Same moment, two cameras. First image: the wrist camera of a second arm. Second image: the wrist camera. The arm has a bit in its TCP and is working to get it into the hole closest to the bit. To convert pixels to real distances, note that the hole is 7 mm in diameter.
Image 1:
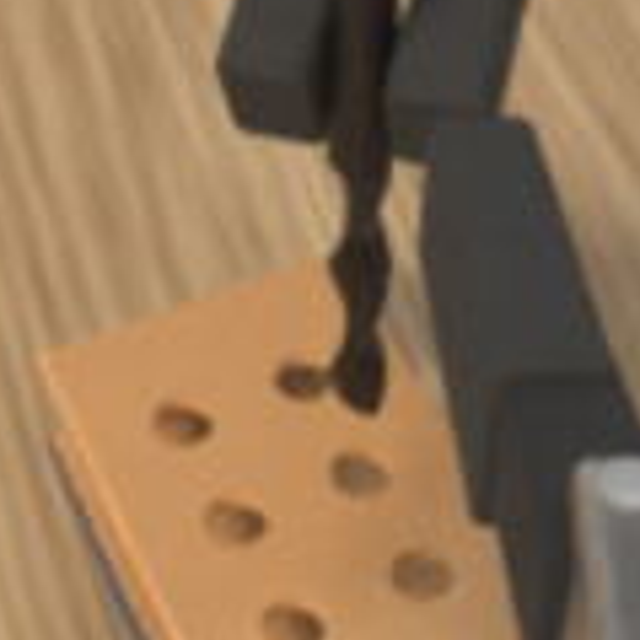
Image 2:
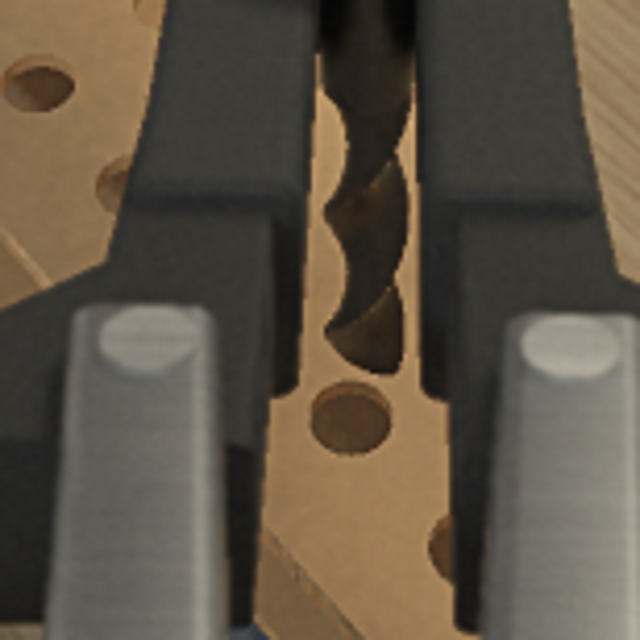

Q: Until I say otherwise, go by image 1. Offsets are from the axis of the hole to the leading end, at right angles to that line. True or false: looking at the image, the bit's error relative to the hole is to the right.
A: False
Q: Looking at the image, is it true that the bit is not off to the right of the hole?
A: Yes
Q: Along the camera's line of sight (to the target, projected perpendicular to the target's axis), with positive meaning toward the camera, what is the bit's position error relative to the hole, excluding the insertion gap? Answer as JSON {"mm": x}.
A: {"mm": -1.3}
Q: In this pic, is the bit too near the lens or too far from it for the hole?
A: Too far
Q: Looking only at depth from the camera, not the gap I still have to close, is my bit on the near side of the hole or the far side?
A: It's on the far side.
